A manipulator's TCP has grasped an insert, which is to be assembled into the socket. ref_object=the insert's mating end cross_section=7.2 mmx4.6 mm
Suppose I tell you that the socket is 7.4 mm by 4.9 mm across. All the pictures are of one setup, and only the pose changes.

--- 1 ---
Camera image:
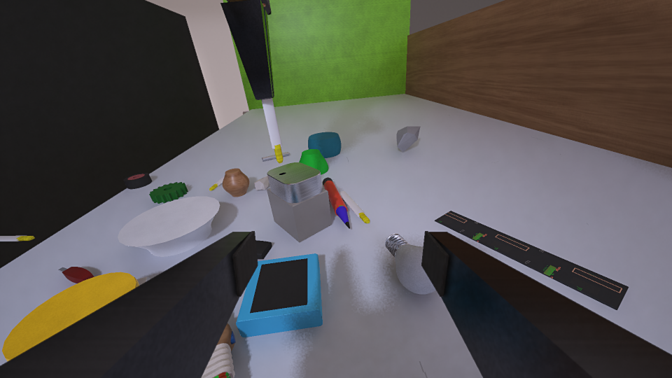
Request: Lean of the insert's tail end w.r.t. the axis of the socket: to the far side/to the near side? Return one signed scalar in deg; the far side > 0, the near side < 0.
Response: 2
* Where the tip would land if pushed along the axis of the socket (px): [282, 173]

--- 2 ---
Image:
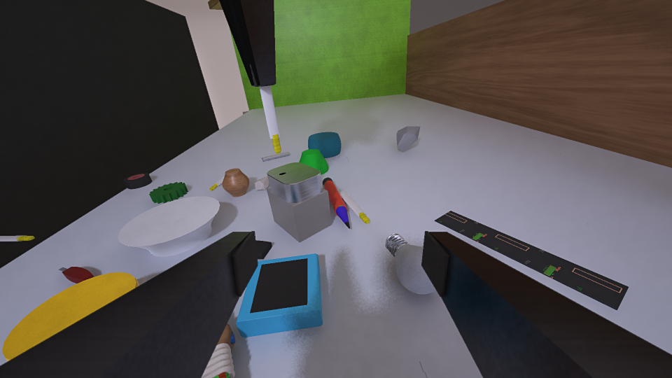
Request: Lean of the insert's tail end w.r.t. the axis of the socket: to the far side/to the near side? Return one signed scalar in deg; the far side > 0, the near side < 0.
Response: 0
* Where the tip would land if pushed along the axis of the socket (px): [282, 173]

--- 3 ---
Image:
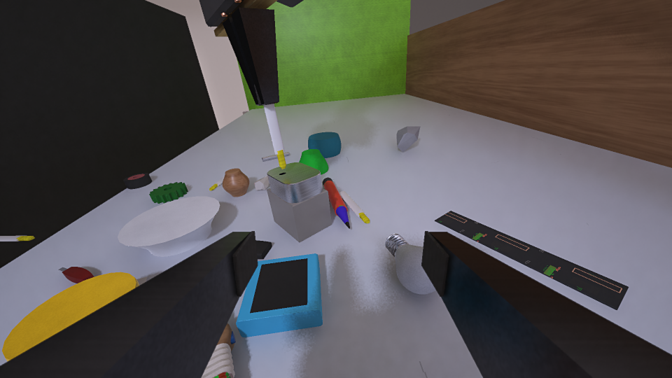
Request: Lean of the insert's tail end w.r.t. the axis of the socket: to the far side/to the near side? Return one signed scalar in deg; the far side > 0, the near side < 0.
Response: 4
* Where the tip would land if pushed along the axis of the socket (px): [284, 174]

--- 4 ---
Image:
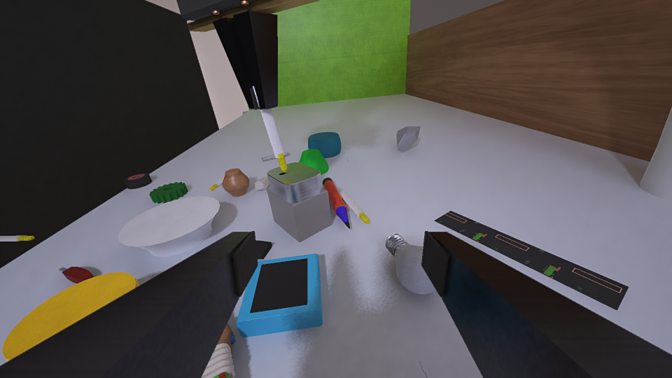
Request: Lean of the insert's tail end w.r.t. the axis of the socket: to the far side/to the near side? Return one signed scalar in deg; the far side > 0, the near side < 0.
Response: 2
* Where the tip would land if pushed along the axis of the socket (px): [285, 175]
